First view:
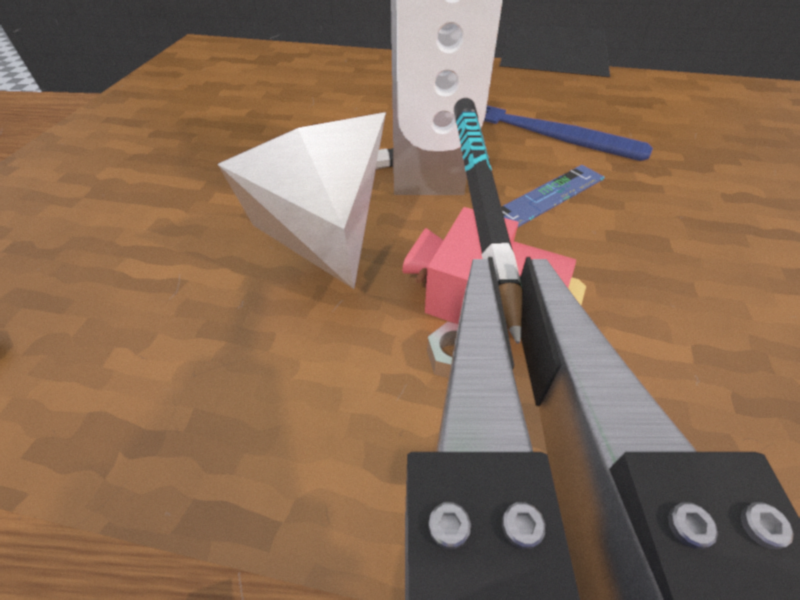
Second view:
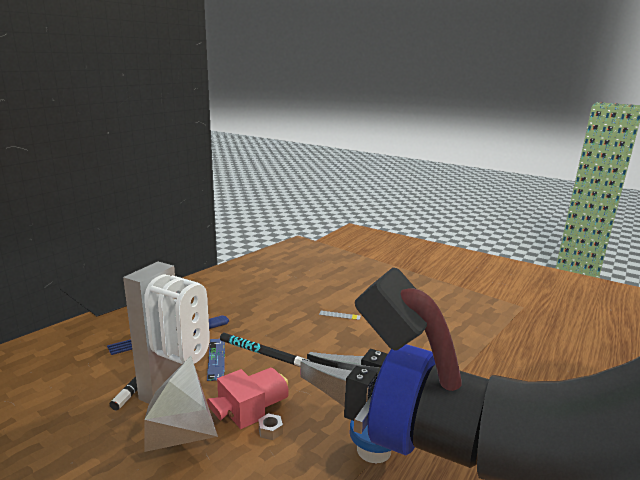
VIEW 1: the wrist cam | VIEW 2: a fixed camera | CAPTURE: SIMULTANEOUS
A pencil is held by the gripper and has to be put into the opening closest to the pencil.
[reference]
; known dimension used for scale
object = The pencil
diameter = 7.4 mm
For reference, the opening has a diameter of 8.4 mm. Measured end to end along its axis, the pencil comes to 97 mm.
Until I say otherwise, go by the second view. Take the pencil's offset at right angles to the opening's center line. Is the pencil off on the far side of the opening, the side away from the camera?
Yes
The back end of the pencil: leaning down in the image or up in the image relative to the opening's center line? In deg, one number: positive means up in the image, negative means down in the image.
0
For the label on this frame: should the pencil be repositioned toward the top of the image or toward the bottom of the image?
Bottom
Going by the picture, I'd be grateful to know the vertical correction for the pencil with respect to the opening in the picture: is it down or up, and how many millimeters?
Down, 4.1 mm
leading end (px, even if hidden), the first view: (464, 107)
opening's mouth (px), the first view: (446, 83)
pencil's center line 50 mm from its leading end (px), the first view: (484, 196)
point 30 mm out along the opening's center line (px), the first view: (452, 122)
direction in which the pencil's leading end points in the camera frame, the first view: [-0.01, -0.76, 0.65]
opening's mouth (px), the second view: (196, 333)
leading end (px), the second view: (221, 336)
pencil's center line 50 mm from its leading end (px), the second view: (272, 352)
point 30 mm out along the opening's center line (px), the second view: (225, 342)
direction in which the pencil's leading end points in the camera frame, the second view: [-0.89, -0.20, 0.41]
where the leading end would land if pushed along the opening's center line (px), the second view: (199, 329)
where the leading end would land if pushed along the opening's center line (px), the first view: (458, 77)
